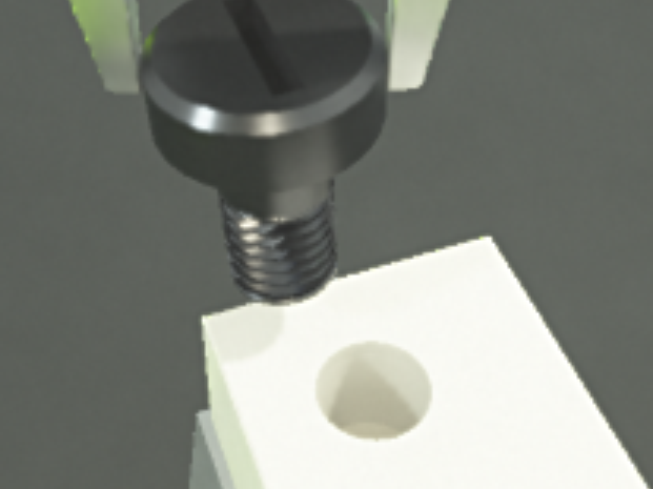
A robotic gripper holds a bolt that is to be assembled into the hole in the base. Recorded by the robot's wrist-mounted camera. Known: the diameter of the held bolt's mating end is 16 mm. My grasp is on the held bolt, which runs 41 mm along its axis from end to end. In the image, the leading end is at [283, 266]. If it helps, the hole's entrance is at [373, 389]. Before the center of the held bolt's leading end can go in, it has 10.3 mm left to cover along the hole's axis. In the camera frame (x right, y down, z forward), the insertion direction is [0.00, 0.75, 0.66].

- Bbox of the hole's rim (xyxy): [314, 341, 432, 440]
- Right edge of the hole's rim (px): [432, 390]
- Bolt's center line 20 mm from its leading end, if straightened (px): [281, 168]
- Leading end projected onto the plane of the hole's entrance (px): [284, 311]
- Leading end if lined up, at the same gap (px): [376, 344]

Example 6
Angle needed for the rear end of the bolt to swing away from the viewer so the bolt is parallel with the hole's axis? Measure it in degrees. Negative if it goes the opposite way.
-1

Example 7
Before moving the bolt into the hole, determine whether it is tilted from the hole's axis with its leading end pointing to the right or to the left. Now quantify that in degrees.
3 deg right

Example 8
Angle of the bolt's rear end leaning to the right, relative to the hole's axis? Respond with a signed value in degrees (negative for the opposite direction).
-3

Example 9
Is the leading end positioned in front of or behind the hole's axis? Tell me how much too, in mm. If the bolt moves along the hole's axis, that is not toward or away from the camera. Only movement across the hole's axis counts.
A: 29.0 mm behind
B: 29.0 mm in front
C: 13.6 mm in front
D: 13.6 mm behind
D

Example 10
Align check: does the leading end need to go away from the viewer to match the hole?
No
